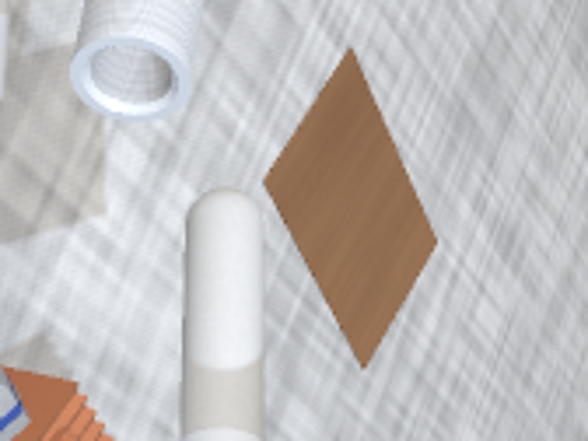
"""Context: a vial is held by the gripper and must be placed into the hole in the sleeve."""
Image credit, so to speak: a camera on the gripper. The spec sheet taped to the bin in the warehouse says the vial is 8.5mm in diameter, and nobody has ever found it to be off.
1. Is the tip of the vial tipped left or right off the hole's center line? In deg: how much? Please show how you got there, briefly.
Tip at [225, 193]
20 mm back along its center line: [222, 359]
If it were straight, that would be at [205, 344]
The difference has a component of 20.4 px right
At about 9.71 px/mm, that's 20.4 / 9.71 = 2.1 mm
Its tail end leans asin(2.1 / 20) = 6° that way, so its tip points left
Final answer: Left, 6 deg

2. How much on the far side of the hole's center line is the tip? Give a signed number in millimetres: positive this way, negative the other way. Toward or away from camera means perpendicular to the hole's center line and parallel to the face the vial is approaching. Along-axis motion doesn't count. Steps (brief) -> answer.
Tip at [225, 193], hole at [130, 80]
Gap along the axis ≈ 10.0 mm
Pushed straight in, it lands at [234, 124]
Its miss has a component of 27.2 px farther from the camera
Scale that way ≈ 6.16 px/mm
Offset = 27.2 / 6.16 = 4.4 mm
Final answer: 4.4

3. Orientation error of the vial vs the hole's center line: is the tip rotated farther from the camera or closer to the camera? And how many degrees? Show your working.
Tip at [225, 193]
20 mm back along its center line: [222, 359]
If it were straight, that would be at [205, 344]
The difference has a component of 14.2 px farther from the camera
At about 5.39 px/mm, that's 14.2 / 5.39 = 2.6 mm
Its tail end leans asin(2.6 / 20) = 7° that way, so its tip points closer to the camera
Final answer: Closer, 7 deg
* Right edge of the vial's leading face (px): [242, 194]
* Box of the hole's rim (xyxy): [89, 51, 171, 109]
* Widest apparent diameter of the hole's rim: 83 px
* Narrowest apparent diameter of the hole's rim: 57 px
